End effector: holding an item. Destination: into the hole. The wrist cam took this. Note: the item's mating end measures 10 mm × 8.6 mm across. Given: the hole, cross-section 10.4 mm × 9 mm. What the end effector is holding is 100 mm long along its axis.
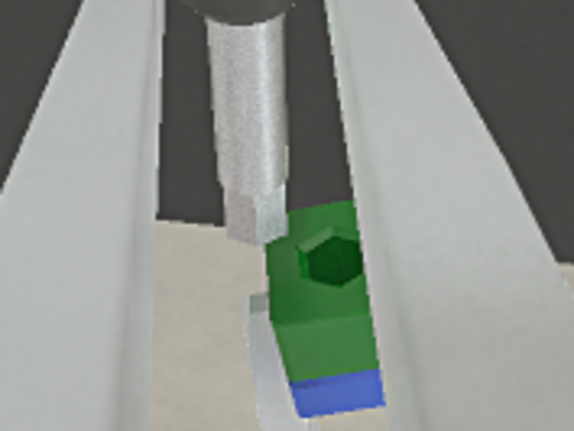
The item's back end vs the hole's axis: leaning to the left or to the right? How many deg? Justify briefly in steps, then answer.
Tip at (256, 227)
30 mm back along its center line: (246, 53)
If it were straight, that would be at (212, 69)
The difference has a component of 37.3 px to the right
At about 7.61 px/mm, that's 37.3 / 7.61 = 4.9 mm
Its back end leans asin(4.9 / 30) = 9° that way, so its tip points to the left
Answer: 9° right

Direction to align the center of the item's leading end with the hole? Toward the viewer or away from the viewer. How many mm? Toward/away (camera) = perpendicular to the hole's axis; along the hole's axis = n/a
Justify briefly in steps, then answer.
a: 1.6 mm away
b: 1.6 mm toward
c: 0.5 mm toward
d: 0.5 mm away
Tip at (256, 227), hole at (335, 256)
Gap along the axis ≈ 8.2 mm
Pushed straight in, it lands at (267, 265)
Its miss has a component of 7.8 px away from the viewer
Scale that way ≈ 4.98 px/mm
Offset = 7.8 / 4.98 = 1.6 mm
Answer: b

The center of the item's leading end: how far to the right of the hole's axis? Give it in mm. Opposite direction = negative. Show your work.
Tip at (256, 227), hole at (335, 256)
Gap along the axis ≈ 8.2 mm
Pushed straight in, it lands at (267, 265)
Its miss has a component of 68.6 px to the left
Scale that way ≈ 6.72 px/mm
Offset = 68.6 / 6.72 = 10.2 mm
Answer: -10.2

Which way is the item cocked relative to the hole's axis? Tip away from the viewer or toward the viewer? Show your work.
If it were straight, the item would be seen about 45° from end-on
It's seen about 50° from end-on
Its back end leans 50 - 45 = 5° away from the viewer, so its tip points toward the viewer
Answer: Toward
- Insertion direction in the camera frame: [0.20, 0.77, 0.61]
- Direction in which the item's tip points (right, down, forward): [0.05, 0.84, 0.54]
